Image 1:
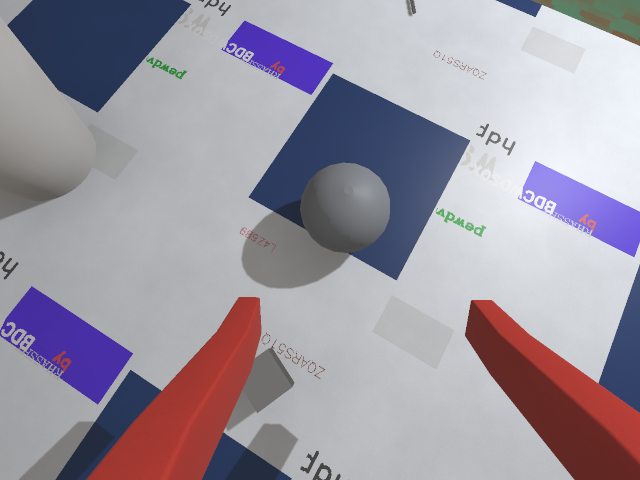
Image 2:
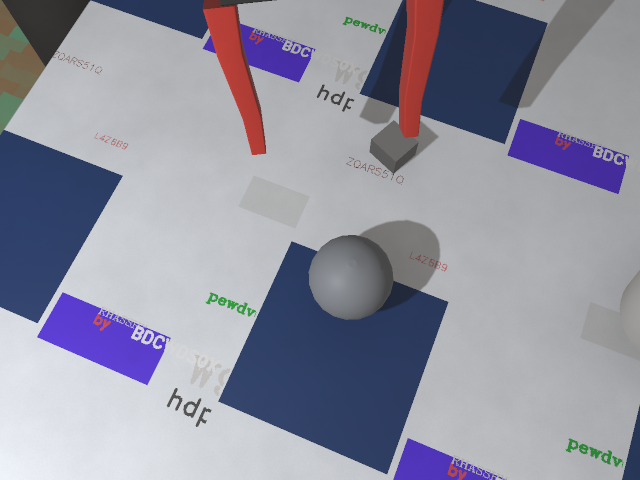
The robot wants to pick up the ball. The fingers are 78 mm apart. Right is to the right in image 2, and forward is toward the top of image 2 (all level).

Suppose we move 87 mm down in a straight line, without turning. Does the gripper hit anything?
Yes.
